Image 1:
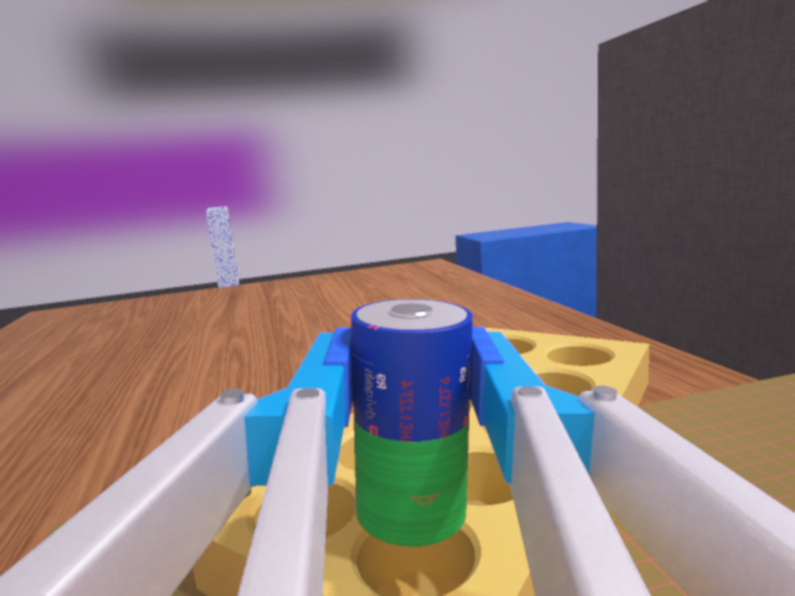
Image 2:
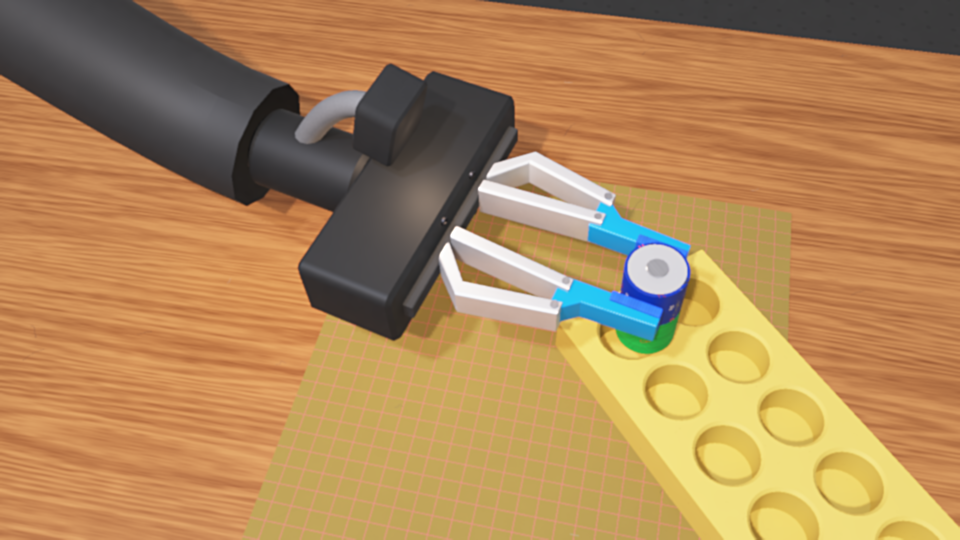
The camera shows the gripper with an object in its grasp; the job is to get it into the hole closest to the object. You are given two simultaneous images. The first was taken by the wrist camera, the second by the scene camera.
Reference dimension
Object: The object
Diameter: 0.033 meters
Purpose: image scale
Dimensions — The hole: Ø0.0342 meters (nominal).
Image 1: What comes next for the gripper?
Tilt the object's top 4 degrees to the left, pivoting on its tip. Shift the object 7.6 mm nearer to the camera. Then push it straight in.
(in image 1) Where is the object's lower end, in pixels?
(411, 509)
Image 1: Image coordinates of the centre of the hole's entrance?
(415, 549)
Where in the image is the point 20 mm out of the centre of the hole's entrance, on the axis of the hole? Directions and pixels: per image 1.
(410, 487)
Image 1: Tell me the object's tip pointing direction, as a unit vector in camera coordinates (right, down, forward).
[0.00, 0.97, 0.24]
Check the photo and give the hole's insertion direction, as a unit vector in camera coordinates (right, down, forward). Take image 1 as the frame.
[0.08, 0.97, 0.23]
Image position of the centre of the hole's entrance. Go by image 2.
(629, 331)
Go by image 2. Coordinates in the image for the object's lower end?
(644, 328)
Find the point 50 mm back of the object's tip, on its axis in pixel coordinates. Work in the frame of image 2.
(654, 280)
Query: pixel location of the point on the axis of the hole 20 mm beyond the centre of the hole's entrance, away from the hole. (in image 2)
(634, 311)
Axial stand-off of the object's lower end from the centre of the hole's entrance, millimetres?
7.8 mm
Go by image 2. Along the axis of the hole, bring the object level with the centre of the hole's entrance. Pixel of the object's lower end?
(642, 336)
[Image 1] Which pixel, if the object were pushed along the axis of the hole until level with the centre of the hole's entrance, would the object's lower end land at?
(413, 531)
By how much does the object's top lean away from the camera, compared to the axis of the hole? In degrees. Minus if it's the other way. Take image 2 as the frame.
-4
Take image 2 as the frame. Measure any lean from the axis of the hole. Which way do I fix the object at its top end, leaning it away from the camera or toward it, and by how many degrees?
Away from the camera, 4°
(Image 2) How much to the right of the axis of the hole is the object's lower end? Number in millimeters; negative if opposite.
7.5
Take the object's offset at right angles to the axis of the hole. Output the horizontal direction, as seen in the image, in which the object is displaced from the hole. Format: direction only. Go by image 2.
right
